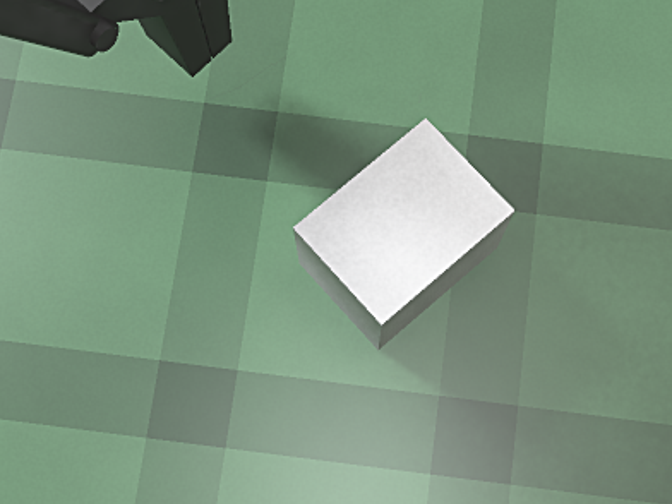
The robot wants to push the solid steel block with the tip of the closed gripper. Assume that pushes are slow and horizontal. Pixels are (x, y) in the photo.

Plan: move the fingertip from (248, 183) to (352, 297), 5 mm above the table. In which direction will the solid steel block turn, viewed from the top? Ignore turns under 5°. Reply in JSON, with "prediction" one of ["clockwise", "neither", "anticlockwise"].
{"prediction": "anticlockwise"}
